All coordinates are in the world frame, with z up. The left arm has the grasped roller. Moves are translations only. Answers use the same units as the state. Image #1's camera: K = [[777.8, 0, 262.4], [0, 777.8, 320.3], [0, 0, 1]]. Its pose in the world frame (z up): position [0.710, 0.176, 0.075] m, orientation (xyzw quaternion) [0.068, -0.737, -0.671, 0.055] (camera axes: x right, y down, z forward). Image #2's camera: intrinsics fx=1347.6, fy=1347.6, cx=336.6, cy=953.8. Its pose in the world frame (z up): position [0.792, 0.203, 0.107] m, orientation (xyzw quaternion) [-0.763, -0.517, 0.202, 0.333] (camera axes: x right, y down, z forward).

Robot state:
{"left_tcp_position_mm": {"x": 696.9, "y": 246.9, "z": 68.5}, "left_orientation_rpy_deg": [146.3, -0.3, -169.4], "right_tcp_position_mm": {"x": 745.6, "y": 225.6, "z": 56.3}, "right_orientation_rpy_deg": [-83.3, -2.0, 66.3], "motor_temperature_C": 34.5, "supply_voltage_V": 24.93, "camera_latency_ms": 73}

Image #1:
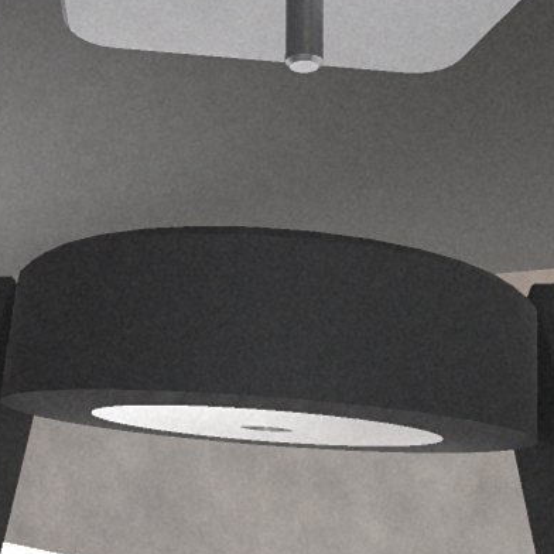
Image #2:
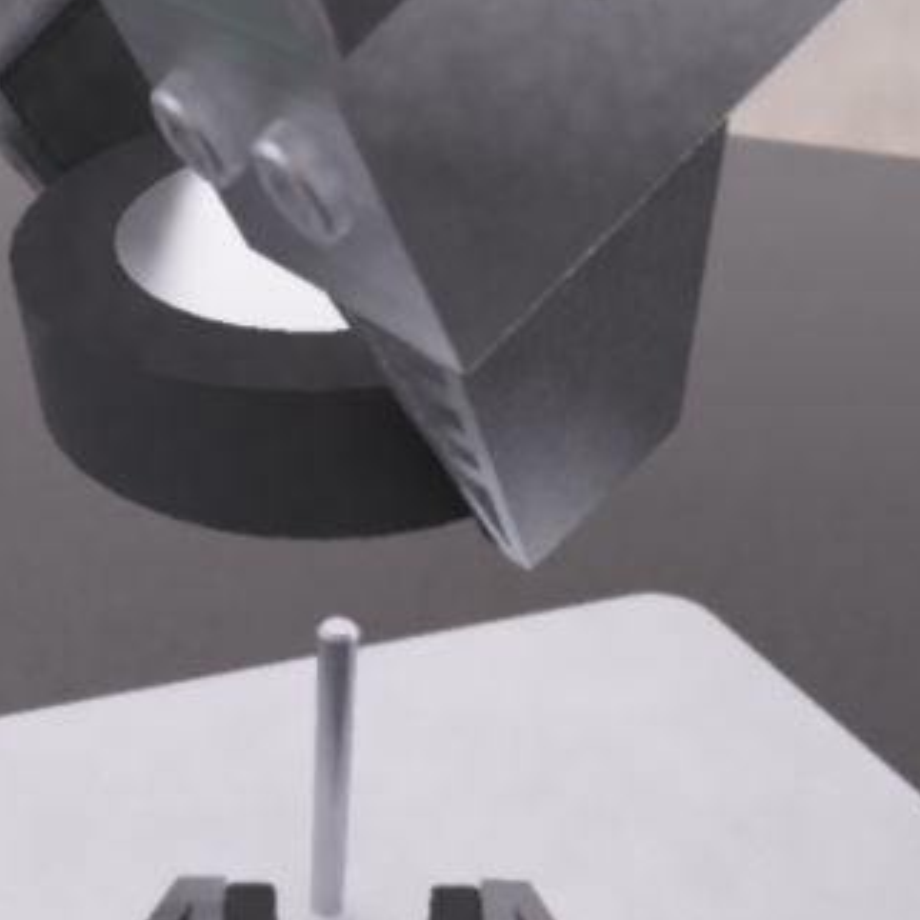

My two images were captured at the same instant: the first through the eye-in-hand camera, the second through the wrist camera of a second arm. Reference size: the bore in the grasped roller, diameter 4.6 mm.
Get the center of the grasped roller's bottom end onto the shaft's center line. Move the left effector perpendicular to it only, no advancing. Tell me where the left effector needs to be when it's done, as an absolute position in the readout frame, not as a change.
{"x": 693.8, "y": 249.3, "z": 68.5}
